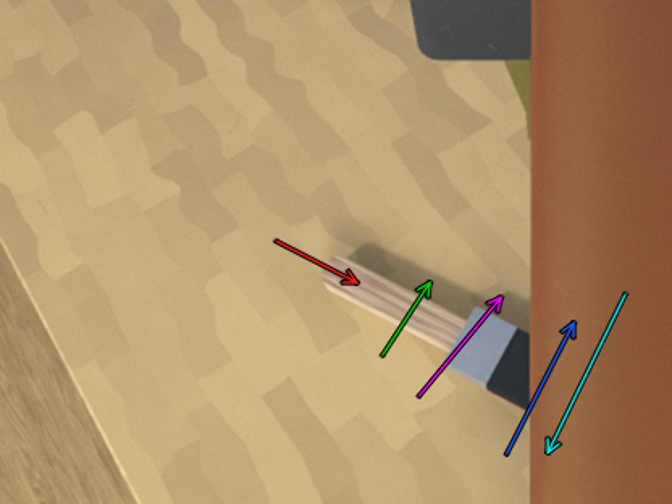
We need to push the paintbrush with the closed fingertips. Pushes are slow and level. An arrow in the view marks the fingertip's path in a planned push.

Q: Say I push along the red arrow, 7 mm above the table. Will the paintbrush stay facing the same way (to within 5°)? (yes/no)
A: yes
